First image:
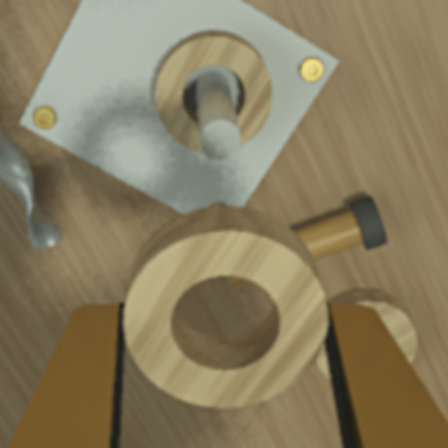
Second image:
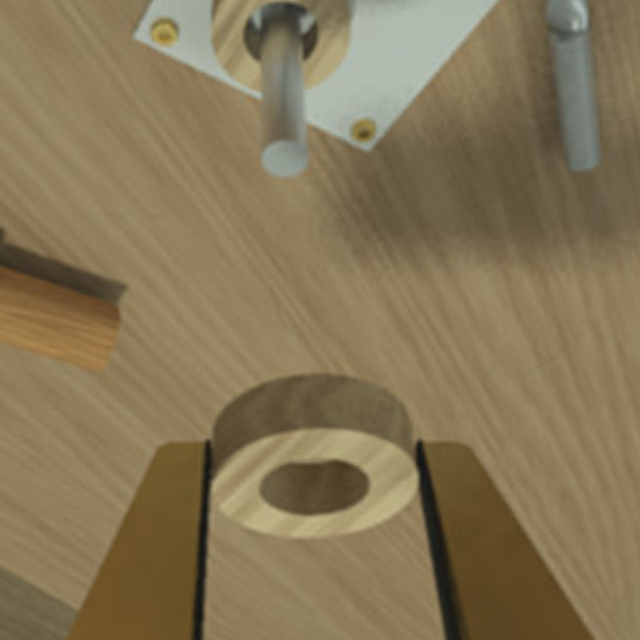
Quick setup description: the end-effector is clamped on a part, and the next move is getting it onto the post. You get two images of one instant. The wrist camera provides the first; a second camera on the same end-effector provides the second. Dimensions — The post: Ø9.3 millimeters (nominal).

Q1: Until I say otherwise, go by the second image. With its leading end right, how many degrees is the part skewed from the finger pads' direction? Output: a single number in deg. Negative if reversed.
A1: -1

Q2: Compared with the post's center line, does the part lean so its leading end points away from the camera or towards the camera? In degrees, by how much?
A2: away, 2°

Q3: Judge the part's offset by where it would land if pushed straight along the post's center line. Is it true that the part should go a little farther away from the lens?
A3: Yes

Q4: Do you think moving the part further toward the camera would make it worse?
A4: Yes

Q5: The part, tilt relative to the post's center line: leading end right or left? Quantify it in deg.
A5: left, 1°
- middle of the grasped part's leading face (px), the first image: (223, 293)
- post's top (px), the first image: (220, 140)
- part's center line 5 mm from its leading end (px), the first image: (224, 308)
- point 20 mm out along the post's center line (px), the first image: (224, 168)
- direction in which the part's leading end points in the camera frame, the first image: [0.02, -0.49, 0.87]
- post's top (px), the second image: (285, 159)
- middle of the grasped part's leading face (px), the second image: (311, 434)
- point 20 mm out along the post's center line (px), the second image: (287, 232)
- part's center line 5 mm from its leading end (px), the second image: (312, 460)
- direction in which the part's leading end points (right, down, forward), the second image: [-0.02, -0.83, 0.56]
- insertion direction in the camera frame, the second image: [-0.01, -0.85, 0.53]
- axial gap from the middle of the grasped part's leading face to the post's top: 68 mm
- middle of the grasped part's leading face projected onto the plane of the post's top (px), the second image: (297, 138)
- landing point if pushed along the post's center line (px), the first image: (209, 162)

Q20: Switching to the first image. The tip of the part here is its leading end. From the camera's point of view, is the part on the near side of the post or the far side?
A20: The far side.
